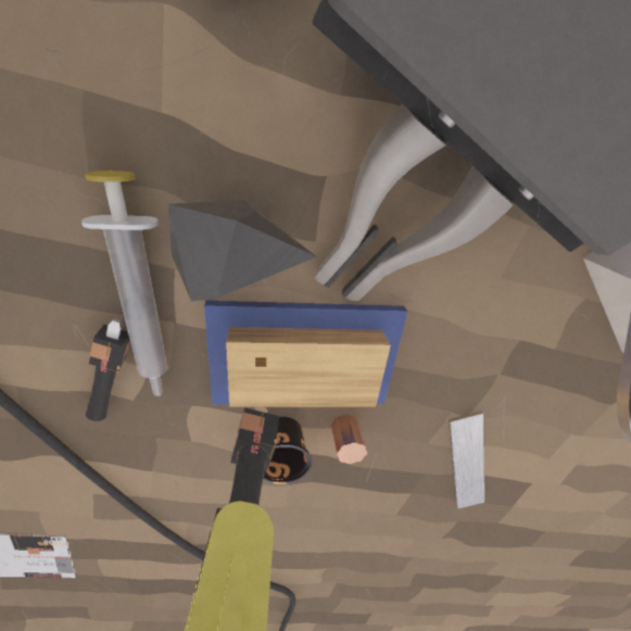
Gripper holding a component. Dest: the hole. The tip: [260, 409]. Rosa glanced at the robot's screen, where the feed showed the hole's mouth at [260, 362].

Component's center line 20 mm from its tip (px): [253, 449]
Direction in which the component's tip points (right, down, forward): [0.02, -0.53, 0.85]
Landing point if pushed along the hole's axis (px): [261, 365]
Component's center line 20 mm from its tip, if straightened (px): [259, 450]
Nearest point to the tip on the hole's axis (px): [260, 405]
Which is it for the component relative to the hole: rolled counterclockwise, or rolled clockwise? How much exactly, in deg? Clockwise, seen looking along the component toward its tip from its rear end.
Unclear from this view: probably between 38° clockwise and 8° clockwise. I'd look again from closer, or from another side.
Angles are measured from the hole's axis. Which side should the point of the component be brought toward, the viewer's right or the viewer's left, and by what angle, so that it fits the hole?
The viewer's left, 6°
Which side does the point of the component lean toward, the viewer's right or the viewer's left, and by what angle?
The viewer's right, 6°
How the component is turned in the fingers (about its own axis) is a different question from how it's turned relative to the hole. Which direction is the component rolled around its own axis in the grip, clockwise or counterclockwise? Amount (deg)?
Hard to tell from this view: probably between 3° clockwise and 26° counterclockwise. I'd look again from closer, or from another side.
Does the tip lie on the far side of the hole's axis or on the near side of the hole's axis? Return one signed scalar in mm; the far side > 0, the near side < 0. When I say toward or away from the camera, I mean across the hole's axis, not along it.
+1.7
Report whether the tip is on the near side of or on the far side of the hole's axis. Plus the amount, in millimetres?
1.7 mm to the far side
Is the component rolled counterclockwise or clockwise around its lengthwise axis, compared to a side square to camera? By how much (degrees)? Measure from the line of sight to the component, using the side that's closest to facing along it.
Can't tell exactly from this view: probably between 13° clockwise and 17° counterclockwise. I'd look again from closer, or from another side.
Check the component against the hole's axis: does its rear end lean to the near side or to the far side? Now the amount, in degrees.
1° to the near side
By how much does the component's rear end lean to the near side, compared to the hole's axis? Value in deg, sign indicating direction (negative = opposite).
+1
